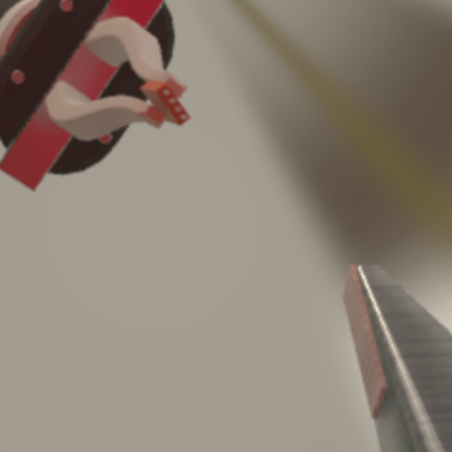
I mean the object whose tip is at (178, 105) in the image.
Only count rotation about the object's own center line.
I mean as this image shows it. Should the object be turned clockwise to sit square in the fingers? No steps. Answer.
No

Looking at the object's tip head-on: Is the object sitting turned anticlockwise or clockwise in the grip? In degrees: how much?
18.6° clockwise

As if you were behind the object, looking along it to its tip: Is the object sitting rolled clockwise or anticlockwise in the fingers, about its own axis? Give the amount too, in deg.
18.6° anticlockwise
